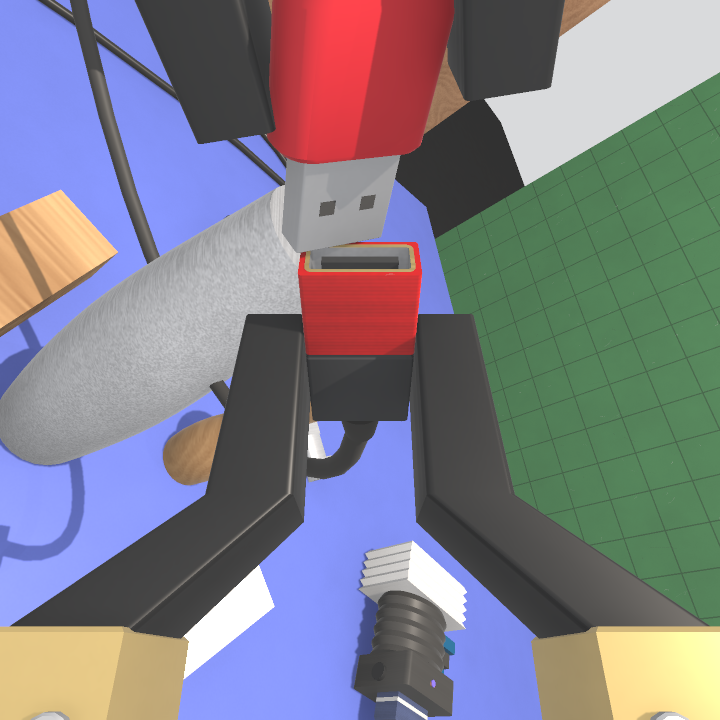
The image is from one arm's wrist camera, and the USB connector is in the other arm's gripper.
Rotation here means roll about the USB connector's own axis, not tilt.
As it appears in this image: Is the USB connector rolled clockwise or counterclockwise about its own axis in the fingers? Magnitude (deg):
28.9 degrees counterclockwise

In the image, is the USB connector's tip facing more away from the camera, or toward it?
away
